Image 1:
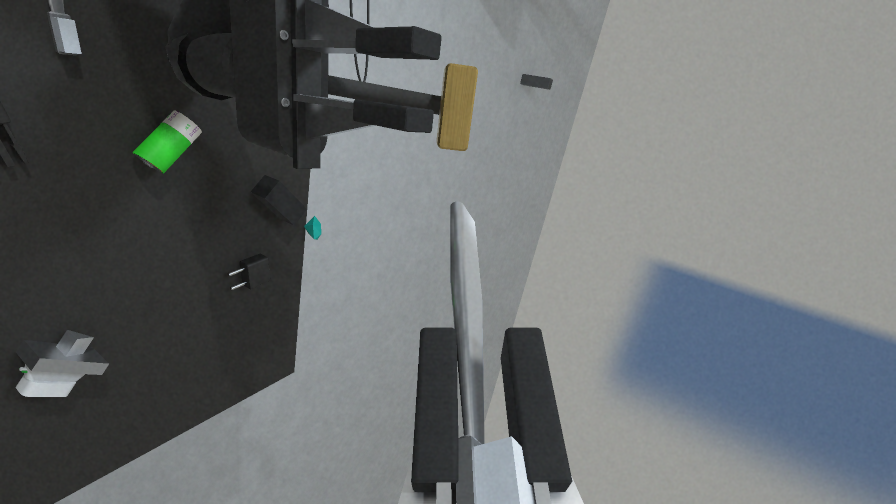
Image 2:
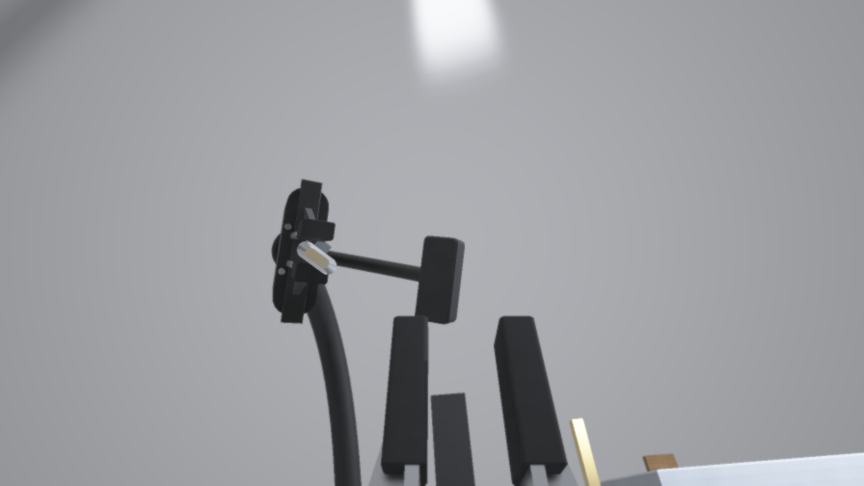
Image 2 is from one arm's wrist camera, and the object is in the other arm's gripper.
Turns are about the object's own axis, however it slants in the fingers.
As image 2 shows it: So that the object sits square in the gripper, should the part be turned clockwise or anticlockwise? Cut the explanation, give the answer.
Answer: Anticlockwise
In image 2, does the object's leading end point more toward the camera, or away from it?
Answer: Toward
